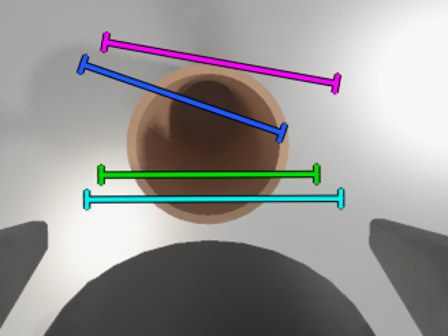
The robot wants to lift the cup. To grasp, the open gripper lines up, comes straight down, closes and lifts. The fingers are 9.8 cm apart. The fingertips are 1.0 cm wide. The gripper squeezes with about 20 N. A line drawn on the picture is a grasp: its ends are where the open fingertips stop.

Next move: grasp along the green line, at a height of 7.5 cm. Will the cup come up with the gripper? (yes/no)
yes
